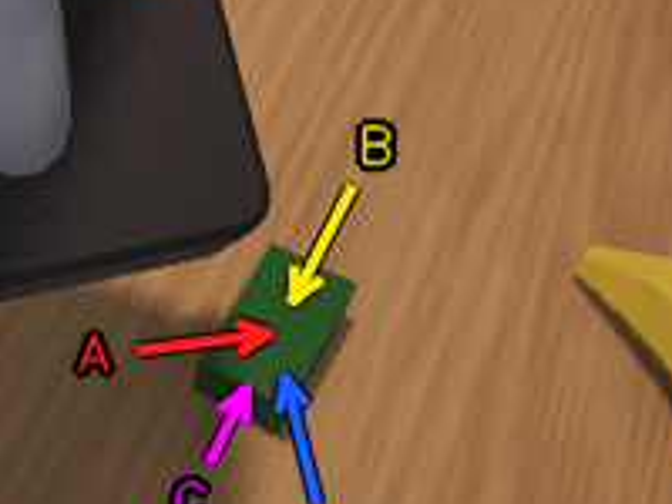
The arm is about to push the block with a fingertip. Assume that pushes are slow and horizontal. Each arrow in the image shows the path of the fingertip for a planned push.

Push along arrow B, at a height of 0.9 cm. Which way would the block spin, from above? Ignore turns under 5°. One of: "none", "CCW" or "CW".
none
